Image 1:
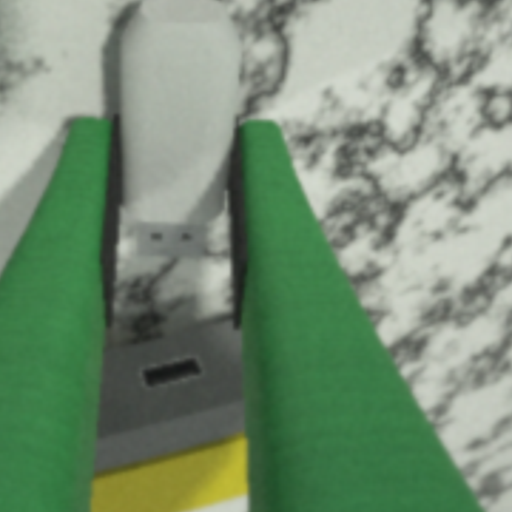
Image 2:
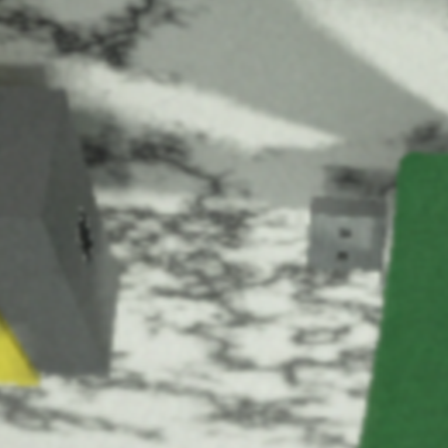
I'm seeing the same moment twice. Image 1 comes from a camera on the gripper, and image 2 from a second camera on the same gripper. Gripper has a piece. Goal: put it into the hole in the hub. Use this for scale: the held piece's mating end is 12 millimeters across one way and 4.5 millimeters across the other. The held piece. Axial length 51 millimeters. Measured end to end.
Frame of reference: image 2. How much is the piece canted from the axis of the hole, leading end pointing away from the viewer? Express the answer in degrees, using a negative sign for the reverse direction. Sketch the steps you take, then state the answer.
If it were straight, the piece would be seen about 91° from end-on
It's seen about 90° from end-on
Its tail end leans 91 - 90 = 1° toward the viewer, so its leading end points away from the viewer
So: 1
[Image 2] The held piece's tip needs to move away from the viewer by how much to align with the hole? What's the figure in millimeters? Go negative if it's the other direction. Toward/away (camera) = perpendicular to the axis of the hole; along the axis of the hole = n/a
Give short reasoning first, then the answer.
Image 2: leading end at (308, 231), hole at (85, 238)
Image 1: leading end at (170, 248), hole at (171, 372)
Let g be the gap along the axis, d the offset away from image 2's camera, and s the offset downward in image 2
s ≈ -3.0 mm
In image 2 it looks 35.2 mm out along the axis: 0.98 g + 0.19 d = 35.2
In image 1 it looks -1.6 mm across the axis (right is positive): 0.68 d + 0.73 s = -1.6
Solving: g = 35.8 mm, d = 0.9 mm
So: -0.9
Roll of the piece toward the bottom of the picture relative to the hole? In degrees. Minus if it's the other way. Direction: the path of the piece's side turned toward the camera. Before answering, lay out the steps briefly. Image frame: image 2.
Across its leading end, its midline runs from (306, 258) to (310, 204)
Matched to the hole, that would run from (307, 247) to (310, 214)
So it's rolled about 19° toward the top of the picture
So: -19
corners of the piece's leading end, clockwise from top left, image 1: (138, 238), (203, 240), (204, 258), (137, 256)
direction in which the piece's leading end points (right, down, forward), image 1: [-0.01, 0.74, 0.67]
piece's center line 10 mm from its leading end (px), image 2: (371, 236)
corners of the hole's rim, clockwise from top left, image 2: (81, 208), (92, 241), (89, 267), (77, 235)
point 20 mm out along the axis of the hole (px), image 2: (209, 245)
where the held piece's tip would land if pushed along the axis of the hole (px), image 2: (87, 220)
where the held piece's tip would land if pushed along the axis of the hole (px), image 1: (164, 361)
